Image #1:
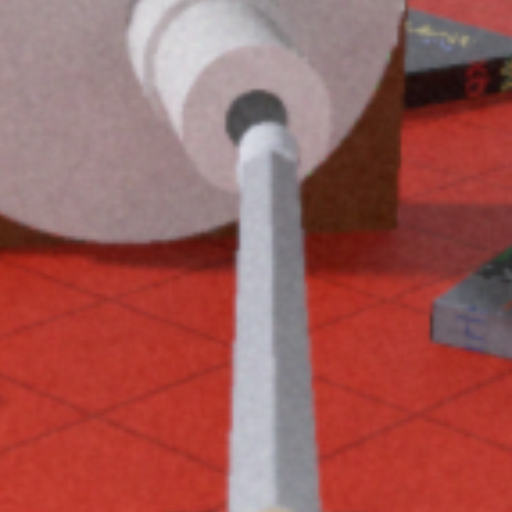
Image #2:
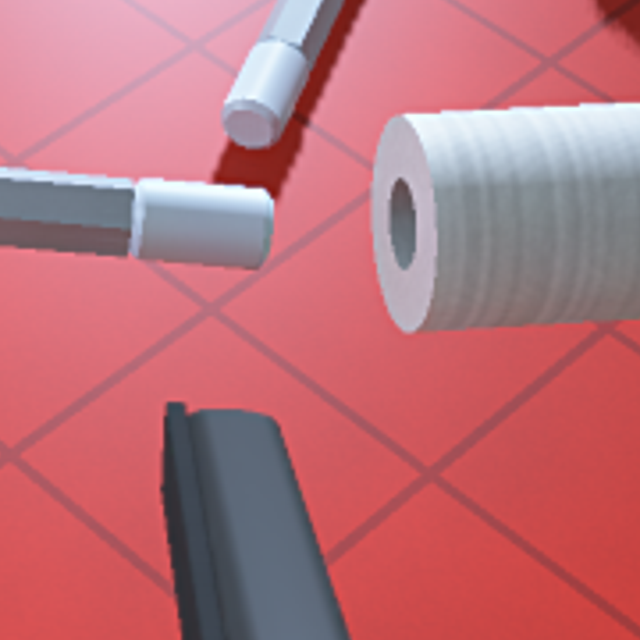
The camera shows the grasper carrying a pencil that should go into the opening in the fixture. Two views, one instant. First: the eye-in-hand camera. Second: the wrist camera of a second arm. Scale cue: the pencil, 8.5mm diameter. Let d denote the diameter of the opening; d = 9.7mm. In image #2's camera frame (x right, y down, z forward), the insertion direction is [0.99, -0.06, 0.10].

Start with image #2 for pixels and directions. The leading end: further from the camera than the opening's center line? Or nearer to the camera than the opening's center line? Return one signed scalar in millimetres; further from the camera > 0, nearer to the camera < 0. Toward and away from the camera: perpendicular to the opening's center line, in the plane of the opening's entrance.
0.7
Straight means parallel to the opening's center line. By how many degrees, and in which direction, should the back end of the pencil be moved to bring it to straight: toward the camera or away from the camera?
6°, toward the camera
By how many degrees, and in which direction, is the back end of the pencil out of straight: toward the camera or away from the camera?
6°, away from the camera
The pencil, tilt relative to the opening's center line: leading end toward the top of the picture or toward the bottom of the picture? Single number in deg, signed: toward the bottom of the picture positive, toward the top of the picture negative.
8
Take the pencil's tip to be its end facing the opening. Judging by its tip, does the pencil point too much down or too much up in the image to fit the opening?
down
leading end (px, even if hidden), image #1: [269, 151]
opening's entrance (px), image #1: [256, 121]
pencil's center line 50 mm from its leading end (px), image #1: [270, 259]
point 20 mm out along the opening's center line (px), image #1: [280, 159]
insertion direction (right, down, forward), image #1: [-0.19, -0.46, 0.87]
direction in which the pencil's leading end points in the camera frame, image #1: [-0.02, -0.45, 0.90]
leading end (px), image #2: [268, 230]
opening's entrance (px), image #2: [402, 224]
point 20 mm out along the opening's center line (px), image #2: [215, 234]
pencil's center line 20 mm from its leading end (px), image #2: [78, 213]
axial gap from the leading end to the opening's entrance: 14.1 mm
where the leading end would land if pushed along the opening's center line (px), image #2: [400, 223]
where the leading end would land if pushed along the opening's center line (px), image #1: [252, 124]
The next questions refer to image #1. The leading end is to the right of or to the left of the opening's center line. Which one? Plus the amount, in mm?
left, 0.6 mm
